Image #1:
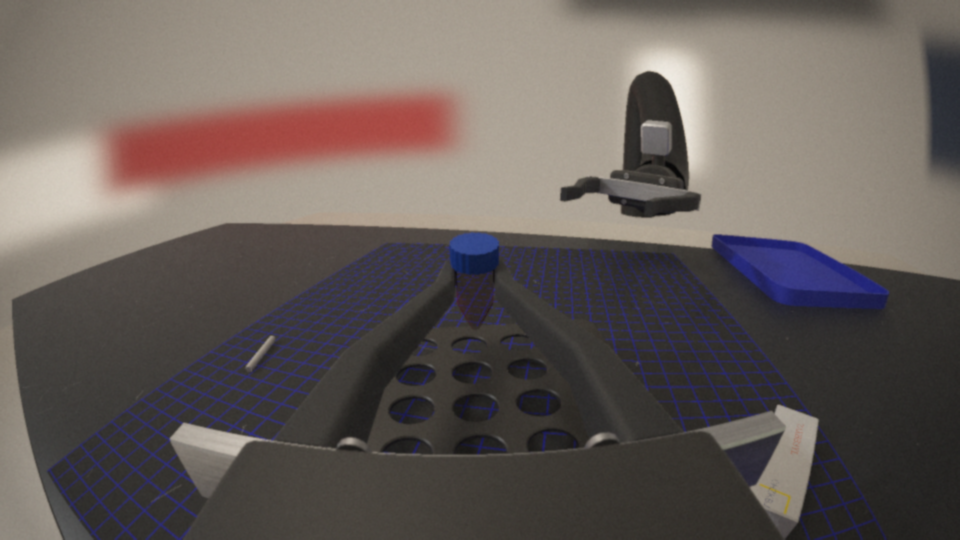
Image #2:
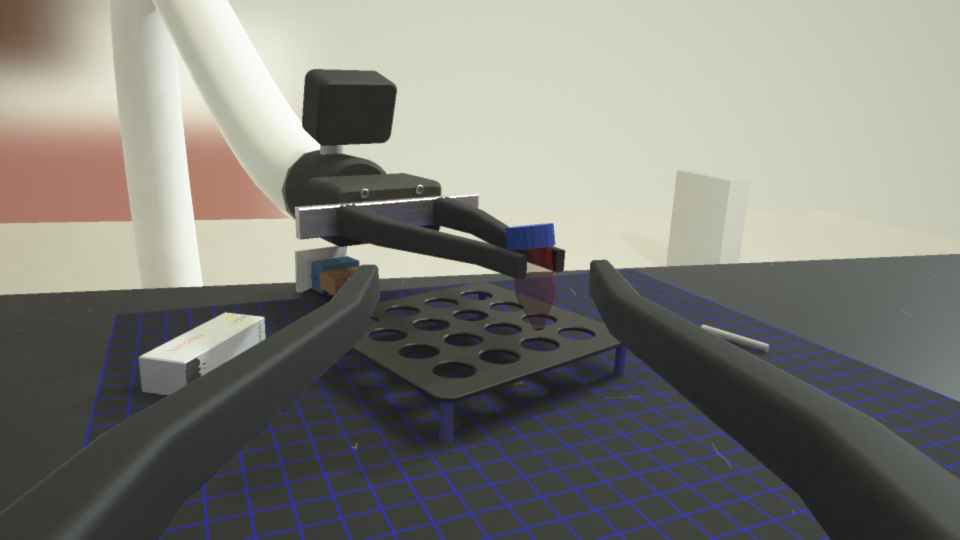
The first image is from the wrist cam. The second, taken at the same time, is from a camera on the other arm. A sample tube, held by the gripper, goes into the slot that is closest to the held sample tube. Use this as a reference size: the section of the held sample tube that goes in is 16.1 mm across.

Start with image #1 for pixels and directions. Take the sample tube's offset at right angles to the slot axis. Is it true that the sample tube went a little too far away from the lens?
Yes
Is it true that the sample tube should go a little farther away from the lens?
No
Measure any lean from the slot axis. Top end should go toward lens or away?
away
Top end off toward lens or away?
toward
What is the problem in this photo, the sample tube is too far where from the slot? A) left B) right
B
